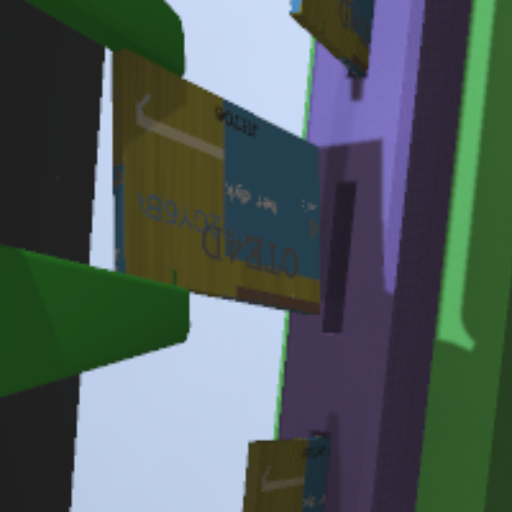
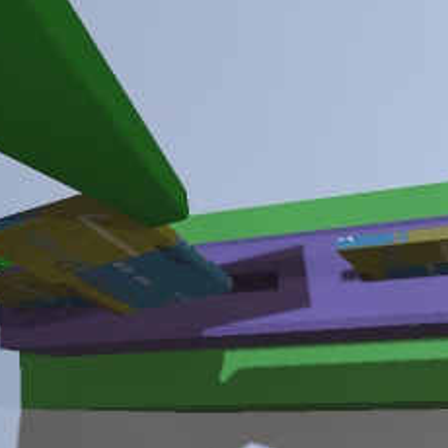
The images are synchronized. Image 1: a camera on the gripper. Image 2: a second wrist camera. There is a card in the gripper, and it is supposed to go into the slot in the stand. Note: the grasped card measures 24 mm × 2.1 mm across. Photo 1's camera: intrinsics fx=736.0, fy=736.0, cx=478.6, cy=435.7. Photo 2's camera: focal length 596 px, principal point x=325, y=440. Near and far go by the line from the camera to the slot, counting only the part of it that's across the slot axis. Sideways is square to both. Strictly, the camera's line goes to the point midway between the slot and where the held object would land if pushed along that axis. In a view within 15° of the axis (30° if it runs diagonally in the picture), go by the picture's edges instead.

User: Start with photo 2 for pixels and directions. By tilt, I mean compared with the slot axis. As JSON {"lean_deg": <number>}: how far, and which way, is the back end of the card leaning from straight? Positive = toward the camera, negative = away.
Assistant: {"lean_deg": -4}
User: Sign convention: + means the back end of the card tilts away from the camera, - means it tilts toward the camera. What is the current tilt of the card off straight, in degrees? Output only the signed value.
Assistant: +4
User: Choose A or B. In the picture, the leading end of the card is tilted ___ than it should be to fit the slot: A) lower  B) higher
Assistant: A
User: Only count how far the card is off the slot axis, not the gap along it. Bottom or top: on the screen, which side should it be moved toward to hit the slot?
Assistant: top
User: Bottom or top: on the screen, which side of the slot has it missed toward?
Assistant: bottom
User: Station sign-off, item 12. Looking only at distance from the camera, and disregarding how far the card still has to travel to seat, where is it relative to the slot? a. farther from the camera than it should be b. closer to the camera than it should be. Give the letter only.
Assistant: b
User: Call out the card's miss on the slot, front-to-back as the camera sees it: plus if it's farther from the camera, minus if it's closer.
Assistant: -3.0 mm
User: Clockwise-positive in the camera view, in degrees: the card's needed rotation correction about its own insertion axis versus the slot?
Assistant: 7°
